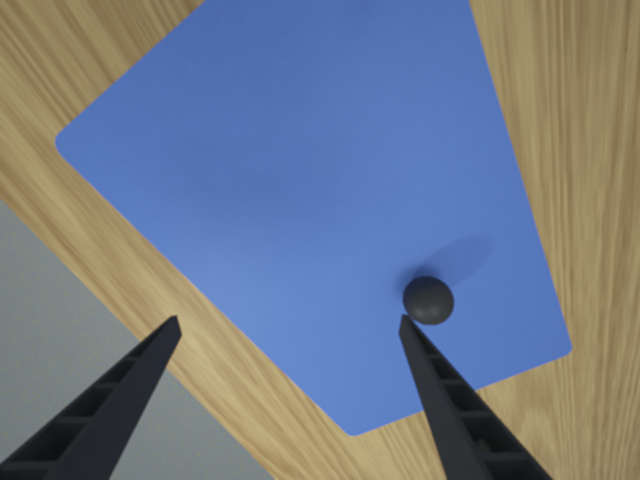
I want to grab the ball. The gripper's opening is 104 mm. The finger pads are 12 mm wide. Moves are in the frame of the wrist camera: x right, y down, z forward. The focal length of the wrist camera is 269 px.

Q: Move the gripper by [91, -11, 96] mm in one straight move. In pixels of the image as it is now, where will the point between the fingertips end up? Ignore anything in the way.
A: [412, 275]

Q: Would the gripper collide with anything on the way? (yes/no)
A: no

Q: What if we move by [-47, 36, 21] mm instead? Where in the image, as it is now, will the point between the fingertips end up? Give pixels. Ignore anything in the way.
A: [209, 377]

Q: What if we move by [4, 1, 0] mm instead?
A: [299, 327]

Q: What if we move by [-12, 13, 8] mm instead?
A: [270, 345]

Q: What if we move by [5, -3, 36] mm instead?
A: [305, 301]
